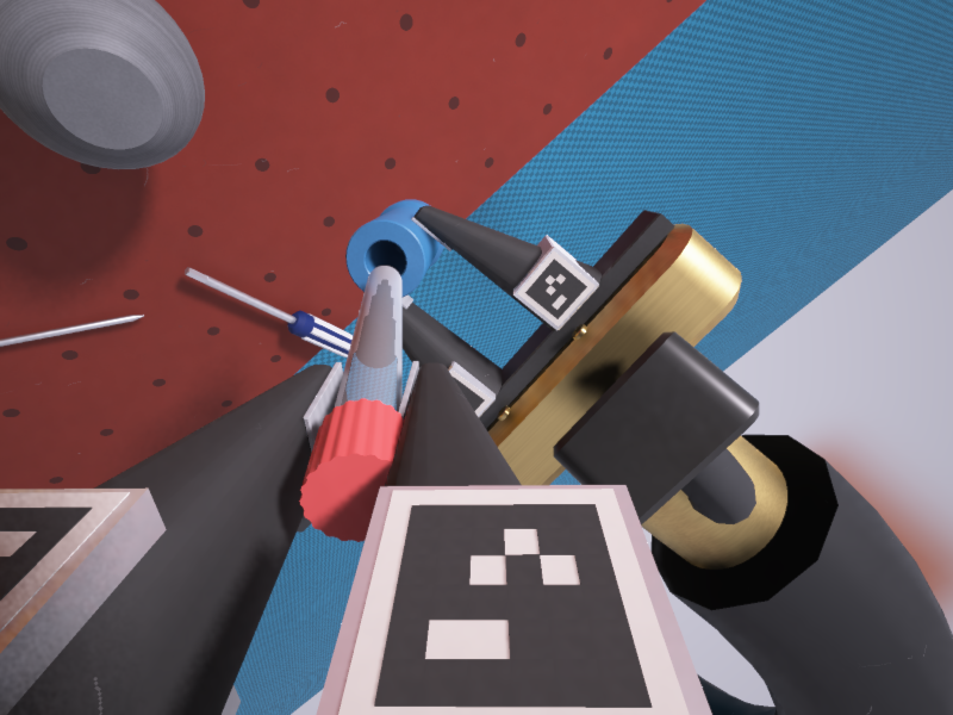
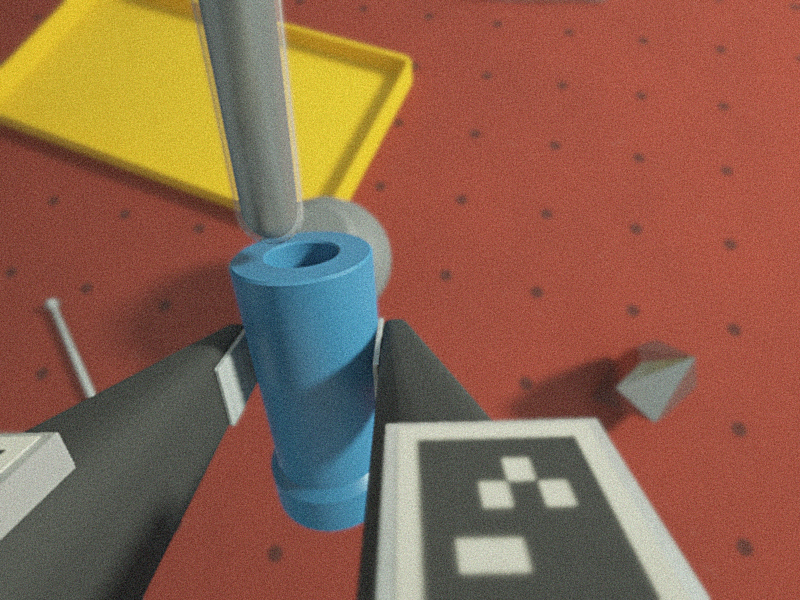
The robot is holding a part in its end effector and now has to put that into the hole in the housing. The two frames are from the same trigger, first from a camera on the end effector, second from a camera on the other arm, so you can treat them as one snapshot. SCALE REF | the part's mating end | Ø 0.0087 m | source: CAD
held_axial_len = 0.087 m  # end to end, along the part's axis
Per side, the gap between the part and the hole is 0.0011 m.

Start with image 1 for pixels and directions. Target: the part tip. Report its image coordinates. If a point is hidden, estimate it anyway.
[385, 278]

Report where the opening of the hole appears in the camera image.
[385, 261]

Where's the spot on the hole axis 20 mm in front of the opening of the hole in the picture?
[368, 278]

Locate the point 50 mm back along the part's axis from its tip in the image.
[376, 353]

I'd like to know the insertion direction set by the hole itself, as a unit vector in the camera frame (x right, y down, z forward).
[0.02, -0.38, 0.93]

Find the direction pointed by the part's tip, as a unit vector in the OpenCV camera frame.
[-0.14, -0.40, 0.91]

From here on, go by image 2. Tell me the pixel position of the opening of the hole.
[302, 252]

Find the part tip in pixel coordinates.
[274, 240]

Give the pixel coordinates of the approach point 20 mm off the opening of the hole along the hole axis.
[278, 106]

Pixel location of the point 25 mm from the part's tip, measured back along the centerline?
[241, 29]

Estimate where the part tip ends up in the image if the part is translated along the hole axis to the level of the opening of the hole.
[278, 260]

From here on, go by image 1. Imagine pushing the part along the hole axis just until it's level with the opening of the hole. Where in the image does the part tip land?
[387, 276]

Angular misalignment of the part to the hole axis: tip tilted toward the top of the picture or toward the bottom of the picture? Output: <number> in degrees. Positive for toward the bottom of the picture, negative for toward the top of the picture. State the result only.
-1

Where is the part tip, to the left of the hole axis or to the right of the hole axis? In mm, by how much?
0 mm

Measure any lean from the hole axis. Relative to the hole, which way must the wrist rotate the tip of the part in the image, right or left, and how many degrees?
Right, 9 degrees

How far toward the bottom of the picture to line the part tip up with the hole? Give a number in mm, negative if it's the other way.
-4
